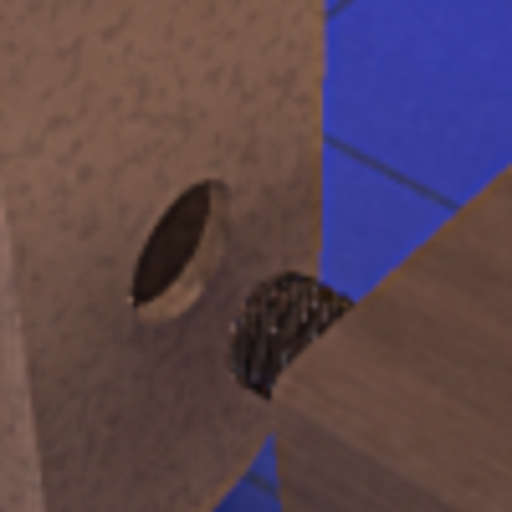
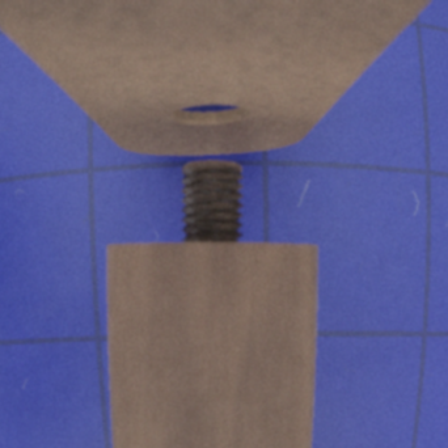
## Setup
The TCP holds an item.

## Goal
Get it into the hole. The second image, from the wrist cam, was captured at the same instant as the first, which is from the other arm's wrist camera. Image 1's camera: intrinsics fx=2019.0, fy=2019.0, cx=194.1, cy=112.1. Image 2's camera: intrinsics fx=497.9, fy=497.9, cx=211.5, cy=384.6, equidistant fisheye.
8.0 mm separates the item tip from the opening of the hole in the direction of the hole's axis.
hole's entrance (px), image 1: (184, 252)
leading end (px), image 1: (266, 325)
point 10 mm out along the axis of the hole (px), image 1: (287, 310)
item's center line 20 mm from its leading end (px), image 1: (481, 444)
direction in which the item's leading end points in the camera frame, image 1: [-0.74, -0.36, 0.57]
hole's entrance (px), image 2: (209, 115)
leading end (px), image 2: (212, 167)
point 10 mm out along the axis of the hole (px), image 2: (212, 176)
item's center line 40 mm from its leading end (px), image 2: (212, 412)
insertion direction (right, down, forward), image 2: [-0.04, -0.96, -0.28]
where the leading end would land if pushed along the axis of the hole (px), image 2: (210, 120)
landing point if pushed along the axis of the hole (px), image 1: (186, 279)
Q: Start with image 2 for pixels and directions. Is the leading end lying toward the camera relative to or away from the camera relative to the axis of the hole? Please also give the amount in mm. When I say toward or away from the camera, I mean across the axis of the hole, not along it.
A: away, 3 mm
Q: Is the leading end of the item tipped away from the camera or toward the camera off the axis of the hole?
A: away
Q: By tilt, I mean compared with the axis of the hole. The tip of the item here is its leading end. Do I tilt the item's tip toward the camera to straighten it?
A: Yes.
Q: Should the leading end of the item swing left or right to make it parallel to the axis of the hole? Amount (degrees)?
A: left, 3 deg
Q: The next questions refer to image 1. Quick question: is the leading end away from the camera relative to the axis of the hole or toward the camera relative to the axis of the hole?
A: away
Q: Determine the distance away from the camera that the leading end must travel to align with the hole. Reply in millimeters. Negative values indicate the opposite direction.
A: -3
